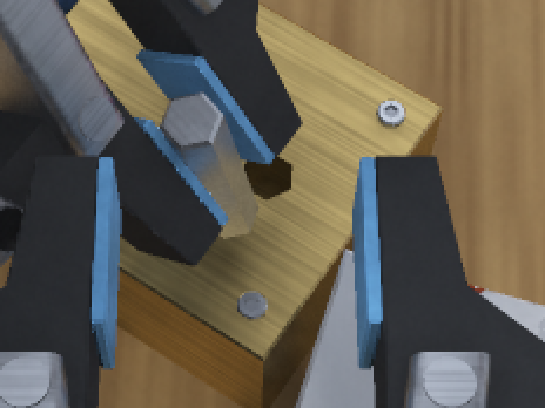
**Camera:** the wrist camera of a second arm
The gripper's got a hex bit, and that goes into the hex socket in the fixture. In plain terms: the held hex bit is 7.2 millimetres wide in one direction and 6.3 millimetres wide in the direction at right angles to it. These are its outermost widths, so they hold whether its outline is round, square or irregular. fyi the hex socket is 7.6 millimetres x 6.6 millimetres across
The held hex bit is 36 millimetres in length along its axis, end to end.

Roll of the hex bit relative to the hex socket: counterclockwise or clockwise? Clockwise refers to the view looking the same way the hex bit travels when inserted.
Clockwise
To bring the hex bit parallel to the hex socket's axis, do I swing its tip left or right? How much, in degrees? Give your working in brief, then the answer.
Tip at [232, 214]
30 mm back along its center line: [199, 139]
If it were straight, that would be at [230, 103]
The difference has a component of 30.7 px left
At about 8.85 px/mm, that's 30.7 / 8.85 = 3.5 mm
Its top leans asin(3.5 / 30) = 7° that way, so its tip points right
So: Left, 7 deg
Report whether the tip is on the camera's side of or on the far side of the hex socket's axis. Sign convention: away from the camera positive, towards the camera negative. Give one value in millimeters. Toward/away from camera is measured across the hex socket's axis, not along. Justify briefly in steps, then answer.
Tip at [232, 214], hex socket at [267, 175]
Gap along the axis ≈ 6.5 mm
Pushed straight in, it lands at [233, 234]
Its miss has a component of 59.0 px towards the camera
Scale that way ≈ 6.53 px/mm
Offset = 59.0 / 6.53 = 9.0 mm
So: -9.0
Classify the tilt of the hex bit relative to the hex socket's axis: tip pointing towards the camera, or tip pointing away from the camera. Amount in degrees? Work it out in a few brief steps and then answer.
Tip at [232, 214]
30 mm back along its center line: [199, 139]
If it were straight, that would be at [230, 103]
The difference has a component of 34.1 px towards the camera
At about 7.79 px/mm, that's 34.1 / 7.79 = 4.4 mm
Its top leans asin(4.4 / 30) = 8° that way, so its tip points away from the camera
So: Away, 8 deg
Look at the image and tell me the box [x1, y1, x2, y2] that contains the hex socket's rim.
[243, 152, 292, 199]
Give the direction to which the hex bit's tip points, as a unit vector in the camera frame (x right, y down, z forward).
[0.12, 0.24, 0.96]
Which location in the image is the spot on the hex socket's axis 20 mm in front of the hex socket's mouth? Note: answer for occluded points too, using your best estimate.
[269, 105]
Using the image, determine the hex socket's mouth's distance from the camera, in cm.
19.9 cm
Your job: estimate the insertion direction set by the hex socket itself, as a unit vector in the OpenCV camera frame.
[0.01, 0.38, 0.92]
